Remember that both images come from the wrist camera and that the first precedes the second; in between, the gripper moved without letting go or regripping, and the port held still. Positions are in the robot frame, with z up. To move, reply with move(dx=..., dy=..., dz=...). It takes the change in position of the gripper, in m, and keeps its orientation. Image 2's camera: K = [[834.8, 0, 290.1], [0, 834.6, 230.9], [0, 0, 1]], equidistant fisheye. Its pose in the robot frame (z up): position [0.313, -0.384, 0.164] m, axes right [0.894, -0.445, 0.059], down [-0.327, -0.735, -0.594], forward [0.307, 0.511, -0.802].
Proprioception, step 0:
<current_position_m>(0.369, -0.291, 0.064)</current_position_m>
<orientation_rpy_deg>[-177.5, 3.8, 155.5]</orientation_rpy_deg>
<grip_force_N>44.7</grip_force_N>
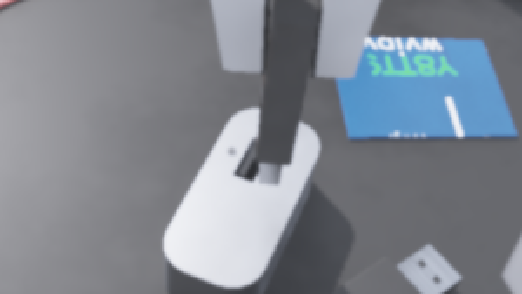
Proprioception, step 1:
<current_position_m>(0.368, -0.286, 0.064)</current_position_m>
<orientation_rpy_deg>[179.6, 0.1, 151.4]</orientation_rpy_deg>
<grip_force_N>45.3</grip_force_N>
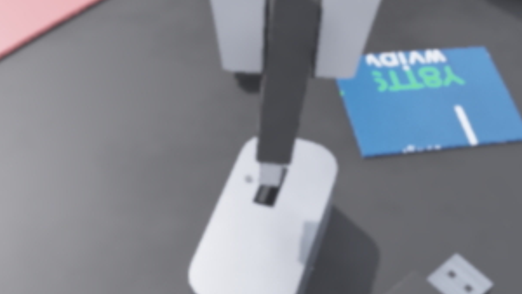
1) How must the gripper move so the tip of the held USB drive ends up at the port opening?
move(dx=0.003, dy=0.004, dz=-0.013)
